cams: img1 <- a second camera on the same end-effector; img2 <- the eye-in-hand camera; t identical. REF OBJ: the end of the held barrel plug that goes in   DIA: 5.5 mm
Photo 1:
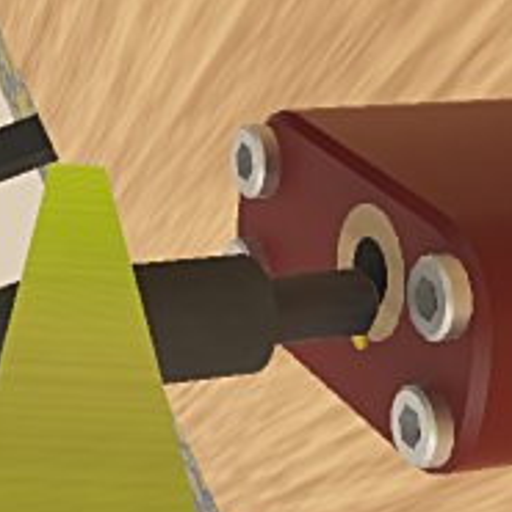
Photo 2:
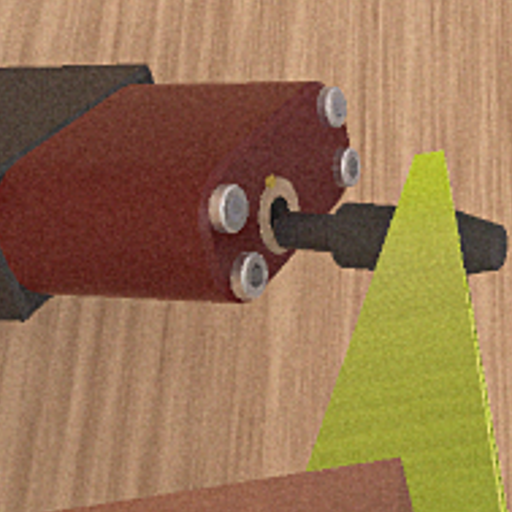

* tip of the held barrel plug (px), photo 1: (366, 300)
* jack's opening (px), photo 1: (370, 272)
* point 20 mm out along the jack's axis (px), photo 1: (146, 292)
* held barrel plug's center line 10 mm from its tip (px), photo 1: (258, 312)
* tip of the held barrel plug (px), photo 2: (280, 229)
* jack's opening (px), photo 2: (279, 215)
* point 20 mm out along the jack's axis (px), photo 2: (400, 218)
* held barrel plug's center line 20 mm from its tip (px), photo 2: (402, 239)
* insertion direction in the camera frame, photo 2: [-0.95, -0.02, 0.30]
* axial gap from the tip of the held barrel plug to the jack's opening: 2.8 mm
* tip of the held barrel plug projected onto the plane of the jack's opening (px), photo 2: (264, 228)
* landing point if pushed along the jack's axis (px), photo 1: (396, 297)
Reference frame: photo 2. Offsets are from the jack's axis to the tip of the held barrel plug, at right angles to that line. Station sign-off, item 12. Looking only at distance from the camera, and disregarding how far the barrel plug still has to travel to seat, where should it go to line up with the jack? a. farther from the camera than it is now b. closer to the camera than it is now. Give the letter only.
a
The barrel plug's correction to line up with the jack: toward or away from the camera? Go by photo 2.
Away
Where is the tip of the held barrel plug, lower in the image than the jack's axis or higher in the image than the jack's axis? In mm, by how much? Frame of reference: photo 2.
2.0 mm lower
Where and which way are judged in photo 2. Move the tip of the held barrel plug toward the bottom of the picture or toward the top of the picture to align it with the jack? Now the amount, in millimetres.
2.0 mm up
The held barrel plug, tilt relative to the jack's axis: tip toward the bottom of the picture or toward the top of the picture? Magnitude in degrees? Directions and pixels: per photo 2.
3° up
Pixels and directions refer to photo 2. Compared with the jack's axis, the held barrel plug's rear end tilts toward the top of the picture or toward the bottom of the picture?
down
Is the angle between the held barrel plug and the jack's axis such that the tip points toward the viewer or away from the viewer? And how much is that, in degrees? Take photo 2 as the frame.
3° away
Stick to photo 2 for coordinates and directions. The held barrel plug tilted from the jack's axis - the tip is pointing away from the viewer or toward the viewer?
away
